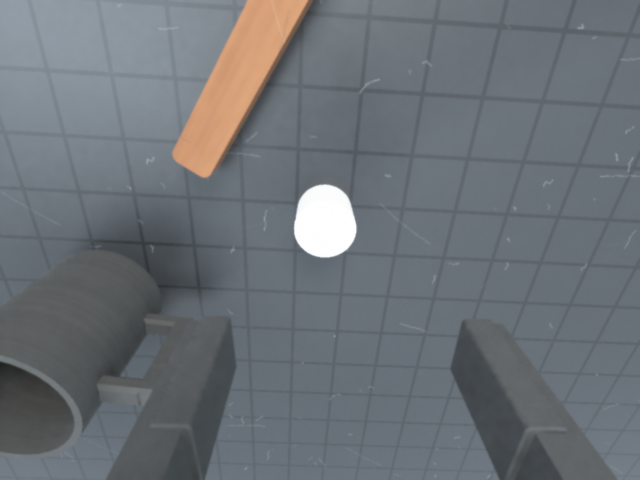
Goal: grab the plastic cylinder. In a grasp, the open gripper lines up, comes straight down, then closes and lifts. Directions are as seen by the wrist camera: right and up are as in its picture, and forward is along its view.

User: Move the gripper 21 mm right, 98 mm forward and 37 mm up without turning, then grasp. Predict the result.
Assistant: A finger hits the plastic cylinder on the way in.
